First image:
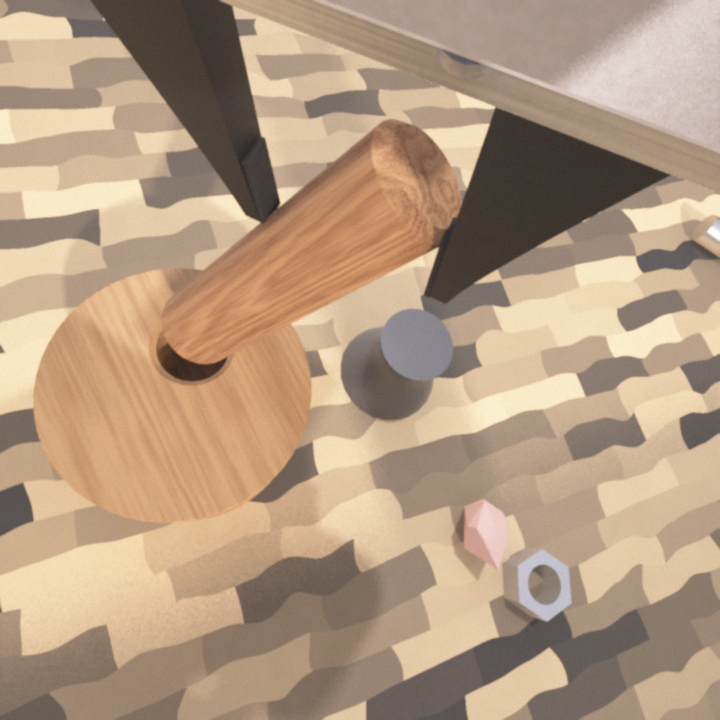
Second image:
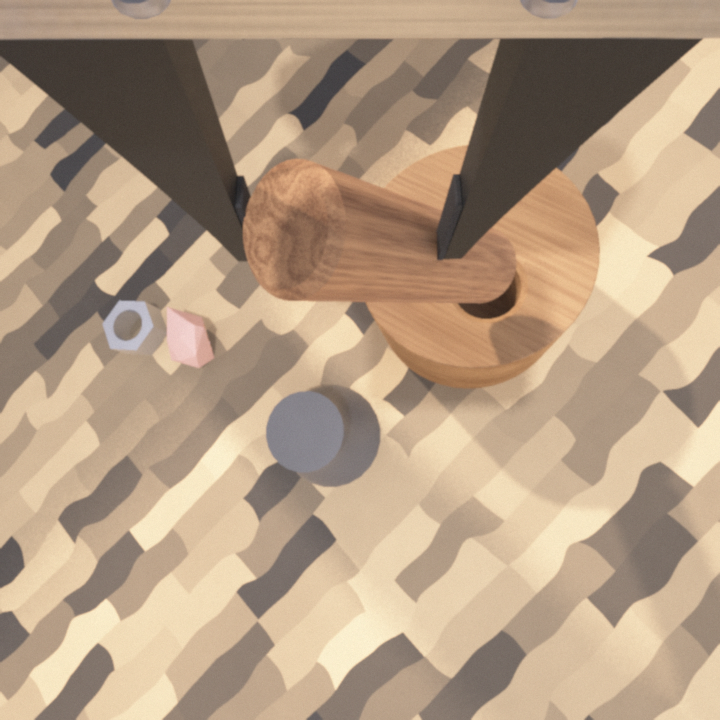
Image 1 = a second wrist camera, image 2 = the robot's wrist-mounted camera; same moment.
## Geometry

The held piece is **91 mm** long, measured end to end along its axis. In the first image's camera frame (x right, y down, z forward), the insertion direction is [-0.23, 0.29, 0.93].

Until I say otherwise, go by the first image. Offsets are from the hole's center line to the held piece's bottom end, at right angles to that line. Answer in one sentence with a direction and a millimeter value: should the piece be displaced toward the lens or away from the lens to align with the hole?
It should be displaced 1.9 mm away from the lens.

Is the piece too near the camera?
Yes

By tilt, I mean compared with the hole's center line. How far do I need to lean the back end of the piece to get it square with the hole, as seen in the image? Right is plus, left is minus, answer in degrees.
-28°
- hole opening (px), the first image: (192, 346)
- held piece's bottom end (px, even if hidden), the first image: (197, 328)
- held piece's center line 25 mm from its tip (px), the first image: (238, 300)
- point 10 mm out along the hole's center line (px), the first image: (190, 336)
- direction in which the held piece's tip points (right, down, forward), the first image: [-0.68, 0.24, 0.69]
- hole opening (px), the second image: (487, 285)
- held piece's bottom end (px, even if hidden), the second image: (481, 266)
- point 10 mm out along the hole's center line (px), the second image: (489, 275)
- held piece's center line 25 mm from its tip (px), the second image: (448, 260)
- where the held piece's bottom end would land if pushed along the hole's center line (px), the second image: (477, 287)
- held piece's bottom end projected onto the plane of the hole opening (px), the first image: (202, 349)

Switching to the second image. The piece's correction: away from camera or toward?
Away from the camera.

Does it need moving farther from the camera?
Yes.
